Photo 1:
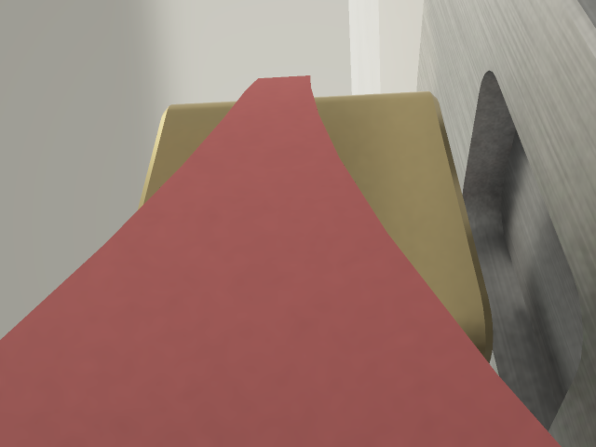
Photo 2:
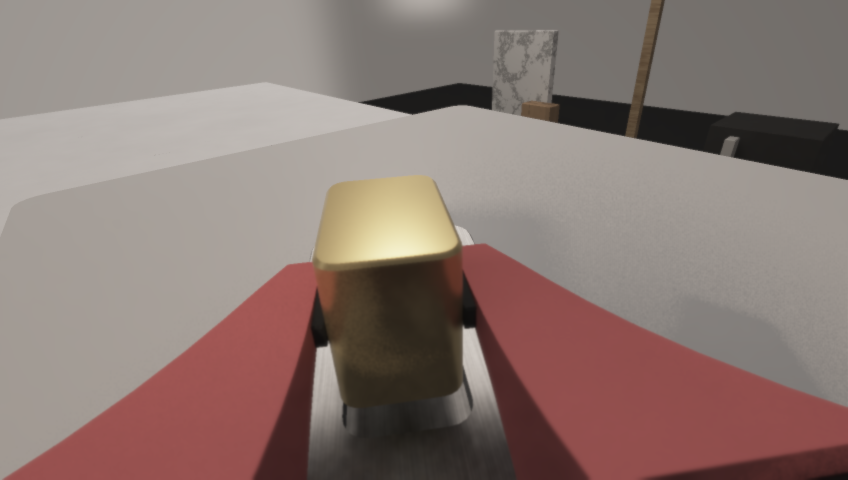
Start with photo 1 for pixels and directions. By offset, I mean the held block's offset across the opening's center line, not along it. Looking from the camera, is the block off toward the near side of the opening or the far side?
Far side

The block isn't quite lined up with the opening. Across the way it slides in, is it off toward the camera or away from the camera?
away
